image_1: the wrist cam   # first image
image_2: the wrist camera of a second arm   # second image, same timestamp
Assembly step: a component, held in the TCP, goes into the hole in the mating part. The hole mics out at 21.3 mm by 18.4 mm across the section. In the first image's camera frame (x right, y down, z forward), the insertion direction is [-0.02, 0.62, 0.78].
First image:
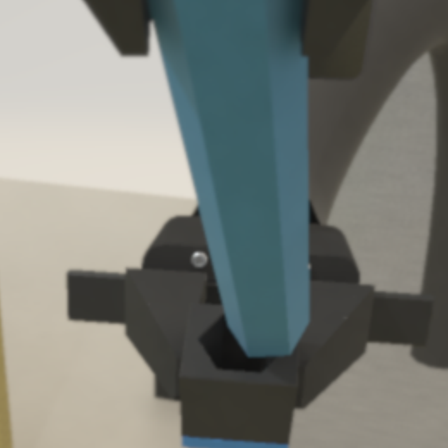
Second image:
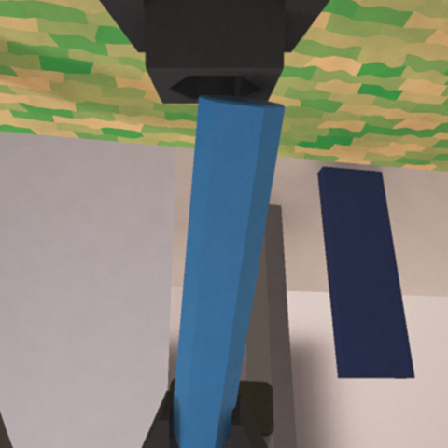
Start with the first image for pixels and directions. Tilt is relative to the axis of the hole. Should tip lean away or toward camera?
toward

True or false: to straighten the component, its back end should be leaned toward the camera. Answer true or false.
false

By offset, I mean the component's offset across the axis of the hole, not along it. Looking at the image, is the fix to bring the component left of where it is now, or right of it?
The fix is to bring it left.

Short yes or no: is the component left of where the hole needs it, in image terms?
No

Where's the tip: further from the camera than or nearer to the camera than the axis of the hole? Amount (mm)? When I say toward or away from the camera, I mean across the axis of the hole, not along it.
further, 3.4 mm

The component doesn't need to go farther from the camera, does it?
No, it doesn't.

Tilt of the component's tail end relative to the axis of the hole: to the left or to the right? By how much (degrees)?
left, 6°

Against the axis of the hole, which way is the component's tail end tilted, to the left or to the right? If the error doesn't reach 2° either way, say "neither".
left
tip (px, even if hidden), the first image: (268, 324)
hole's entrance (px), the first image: (241, 341)
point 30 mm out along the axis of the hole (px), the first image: (247, 246)
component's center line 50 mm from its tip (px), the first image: (253, 208)
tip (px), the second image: (242, 99)
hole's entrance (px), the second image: (214, 89)
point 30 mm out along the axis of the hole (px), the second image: (214, 217)
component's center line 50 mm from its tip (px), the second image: (218, 290)
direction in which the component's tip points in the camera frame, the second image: [0.10, -0.91, -0.40]
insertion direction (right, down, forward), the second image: [0.00, -1.00, -0.07]
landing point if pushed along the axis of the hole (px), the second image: (242, 84)
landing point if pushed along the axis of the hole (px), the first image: (267, 333)
